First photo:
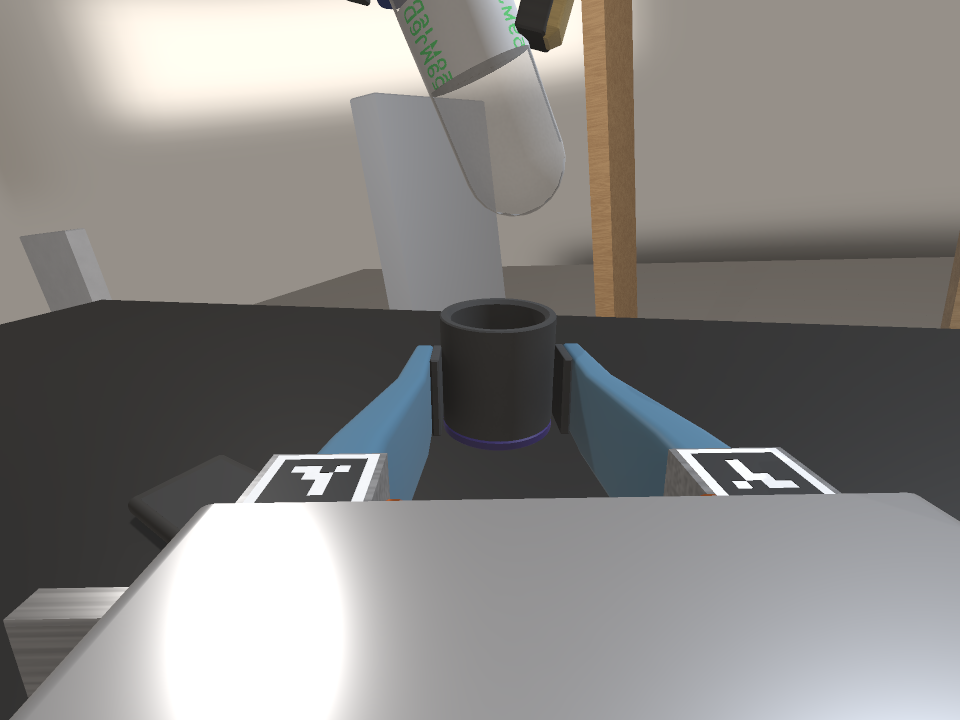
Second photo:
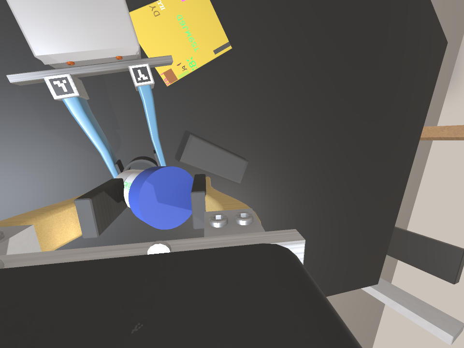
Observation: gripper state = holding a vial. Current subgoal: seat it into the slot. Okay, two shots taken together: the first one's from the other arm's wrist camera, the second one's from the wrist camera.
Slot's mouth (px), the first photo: [497, 312]
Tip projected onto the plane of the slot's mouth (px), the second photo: [131, 178]
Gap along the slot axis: 0.0292 m
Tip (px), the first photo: [532, 211]
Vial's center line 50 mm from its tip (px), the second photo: [152, 192]
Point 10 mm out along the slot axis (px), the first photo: [498, 279]
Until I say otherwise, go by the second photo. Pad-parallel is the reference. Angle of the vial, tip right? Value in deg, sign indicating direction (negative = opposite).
-37.6
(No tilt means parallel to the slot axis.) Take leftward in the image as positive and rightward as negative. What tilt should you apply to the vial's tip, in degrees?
-22.6°
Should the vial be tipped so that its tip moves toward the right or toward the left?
Its tip should move toward the right.
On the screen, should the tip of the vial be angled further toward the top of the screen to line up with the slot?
Yes
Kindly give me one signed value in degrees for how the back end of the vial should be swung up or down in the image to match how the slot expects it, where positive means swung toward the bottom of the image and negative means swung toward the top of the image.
+5.7°
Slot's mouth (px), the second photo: [142, 177]
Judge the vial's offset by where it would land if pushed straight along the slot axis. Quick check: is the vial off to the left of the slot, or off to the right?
It's off to the left.
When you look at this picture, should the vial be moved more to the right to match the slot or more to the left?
right
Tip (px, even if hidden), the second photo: [127, 185]
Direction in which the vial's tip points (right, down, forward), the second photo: [-0.70, -0.02, 0.72]
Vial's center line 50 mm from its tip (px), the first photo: [455, 12]
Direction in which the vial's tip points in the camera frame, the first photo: [0.40, 0.85, 0.35]
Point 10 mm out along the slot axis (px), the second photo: [141, 179]
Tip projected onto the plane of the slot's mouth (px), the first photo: [528, 314]
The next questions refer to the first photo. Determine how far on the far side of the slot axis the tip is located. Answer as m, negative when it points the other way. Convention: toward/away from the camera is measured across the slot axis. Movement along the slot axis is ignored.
-0.0008
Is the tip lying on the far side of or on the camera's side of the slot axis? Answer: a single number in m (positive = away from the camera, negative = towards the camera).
-0.0008
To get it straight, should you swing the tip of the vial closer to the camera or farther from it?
closer
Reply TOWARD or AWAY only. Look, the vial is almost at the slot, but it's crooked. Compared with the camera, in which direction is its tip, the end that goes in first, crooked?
AWAY
